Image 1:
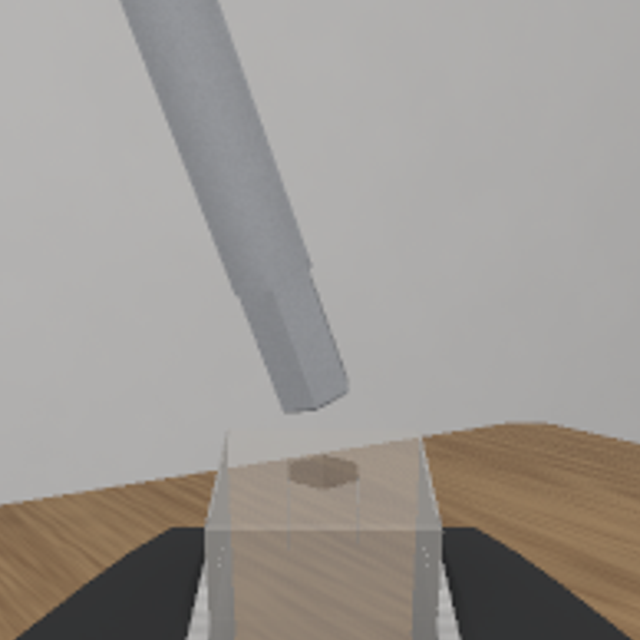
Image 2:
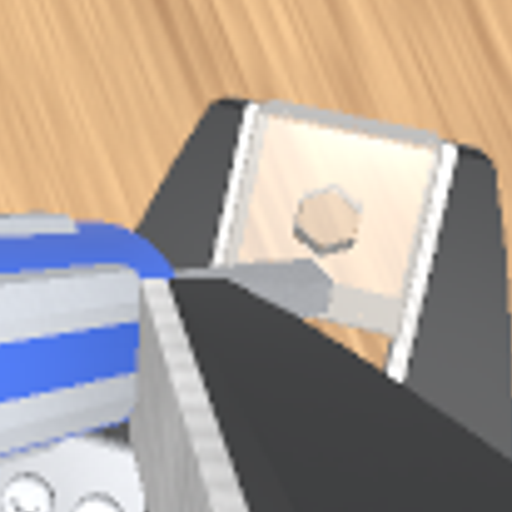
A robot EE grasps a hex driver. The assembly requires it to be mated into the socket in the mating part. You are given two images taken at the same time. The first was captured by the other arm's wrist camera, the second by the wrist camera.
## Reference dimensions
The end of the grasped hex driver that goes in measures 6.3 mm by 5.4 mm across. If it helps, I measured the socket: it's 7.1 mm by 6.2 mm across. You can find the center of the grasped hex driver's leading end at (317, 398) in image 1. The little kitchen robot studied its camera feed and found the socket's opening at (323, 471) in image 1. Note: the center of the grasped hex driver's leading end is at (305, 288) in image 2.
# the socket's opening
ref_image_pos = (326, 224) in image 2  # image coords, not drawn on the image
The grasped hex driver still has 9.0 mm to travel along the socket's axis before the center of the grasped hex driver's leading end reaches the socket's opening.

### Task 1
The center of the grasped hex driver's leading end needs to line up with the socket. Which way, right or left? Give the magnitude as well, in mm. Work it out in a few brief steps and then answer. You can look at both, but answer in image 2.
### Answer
Leading end at (305, 288), socket at (326, 224)
Gap along the axis ≈ 9.0 mm
Pushed straight in, it lands at (310, 273)
Its miss has a component of 15.1 px left
Scale that way ≈ 10.06 px/mm
Offset = 15.1 / 10.06 = 1.5 mm
=> 1.5 mm right
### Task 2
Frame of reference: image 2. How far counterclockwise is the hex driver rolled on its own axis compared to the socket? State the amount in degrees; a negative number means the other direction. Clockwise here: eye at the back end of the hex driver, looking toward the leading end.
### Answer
1
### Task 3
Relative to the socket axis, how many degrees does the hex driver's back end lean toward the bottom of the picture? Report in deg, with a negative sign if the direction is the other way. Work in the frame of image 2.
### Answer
-5
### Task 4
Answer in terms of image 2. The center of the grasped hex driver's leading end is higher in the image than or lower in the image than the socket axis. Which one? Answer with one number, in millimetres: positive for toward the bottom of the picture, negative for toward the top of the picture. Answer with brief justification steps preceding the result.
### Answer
Leading end at (305, 288), socket at (326, 224)
Gap along the axis ≈ 9.0 mm
Pushed straight in, it lands at (310, 273)
Its miss has a component of 50.3 px toward the bottom of the picture
Scale that way ≈ 9.64 px/mm
Offset = 50.3 / 9.64 = 5.2 mm
=> 5.2
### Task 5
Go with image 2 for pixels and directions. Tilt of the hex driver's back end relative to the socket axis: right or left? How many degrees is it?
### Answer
19° left
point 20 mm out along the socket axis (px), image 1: (323, 243)
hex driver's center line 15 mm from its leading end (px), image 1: (249, 216)
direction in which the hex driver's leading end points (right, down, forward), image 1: [0.33, 0.87, 0.37]
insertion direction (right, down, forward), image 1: [0.00, 0.91, 0.41]
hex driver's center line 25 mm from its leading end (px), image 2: (190, 307)
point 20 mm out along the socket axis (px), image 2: (316, 253)
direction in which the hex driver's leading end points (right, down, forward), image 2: [0.59, 0.02, 0.81]
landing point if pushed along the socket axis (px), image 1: (317, 499)
